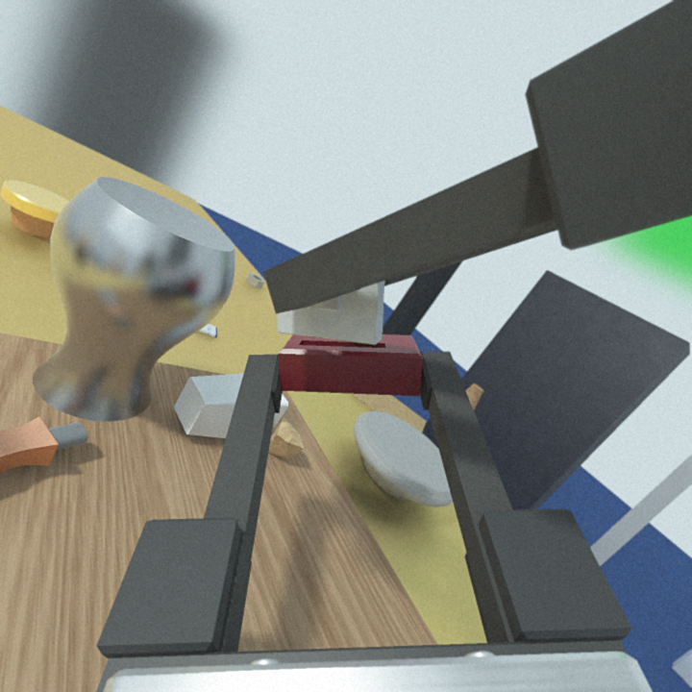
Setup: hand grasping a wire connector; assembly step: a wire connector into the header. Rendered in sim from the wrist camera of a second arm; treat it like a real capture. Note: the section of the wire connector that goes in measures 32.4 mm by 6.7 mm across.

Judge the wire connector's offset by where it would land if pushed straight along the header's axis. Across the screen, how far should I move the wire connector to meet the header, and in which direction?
4.9 mm to the right
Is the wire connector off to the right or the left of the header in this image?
The left
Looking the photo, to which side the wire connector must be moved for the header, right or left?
Right
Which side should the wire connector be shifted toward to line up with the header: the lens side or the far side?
the far side
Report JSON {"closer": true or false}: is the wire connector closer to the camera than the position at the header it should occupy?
{"closer": true}
